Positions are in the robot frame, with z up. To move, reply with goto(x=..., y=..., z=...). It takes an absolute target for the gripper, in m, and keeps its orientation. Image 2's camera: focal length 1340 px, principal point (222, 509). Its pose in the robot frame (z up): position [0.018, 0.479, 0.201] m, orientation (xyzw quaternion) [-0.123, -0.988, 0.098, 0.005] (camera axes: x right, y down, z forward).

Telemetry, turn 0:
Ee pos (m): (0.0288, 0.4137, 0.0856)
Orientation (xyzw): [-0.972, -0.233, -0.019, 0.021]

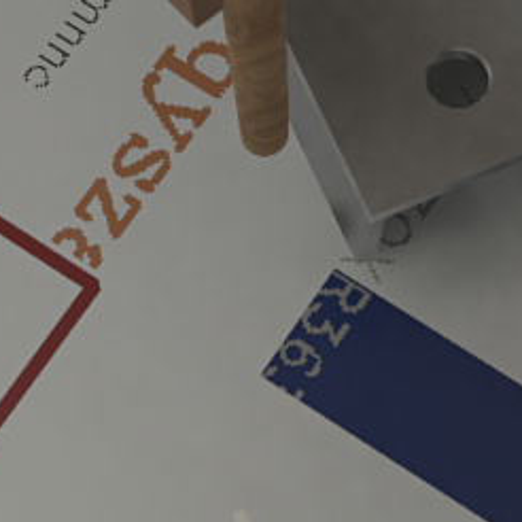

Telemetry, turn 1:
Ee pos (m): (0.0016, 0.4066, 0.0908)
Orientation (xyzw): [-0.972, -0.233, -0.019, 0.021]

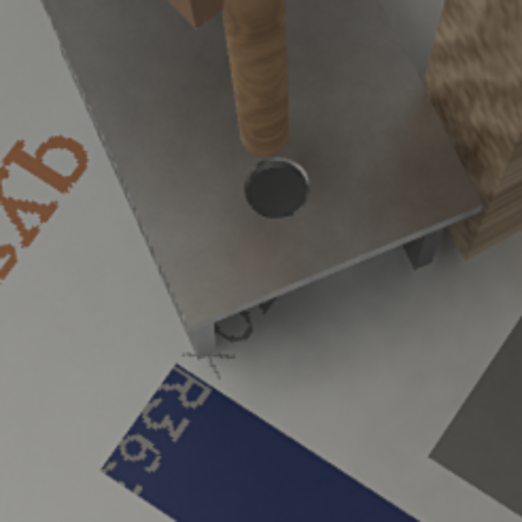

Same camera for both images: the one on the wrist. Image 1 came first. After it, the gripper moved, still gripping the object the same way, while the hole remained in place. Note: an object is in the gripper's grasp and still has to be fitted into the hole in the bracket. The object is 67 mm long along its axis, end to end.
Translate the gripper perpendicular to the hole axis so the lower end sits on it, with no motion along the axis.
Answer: goto(x=0.0003, y=0.4092, z=0.0908)

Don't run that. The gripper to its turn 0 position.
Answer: goto(x=0.0288, y=0.4137, z=0.0856)

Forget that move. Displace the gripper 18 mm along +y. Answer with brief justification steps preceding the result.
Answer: Now at (0.0016, 0.4066, 0.0908)
Move by (0.0000, 0.0180, 0.0000)
x: 0.0016 + 0.0000 = 0.0016
y: 0.4066 + 0.0180 = 0.4246
z: 0.0908 + 0.0000 = 0.0908
=> goto(x=0.0016, y=0.4246, z=0.0908)
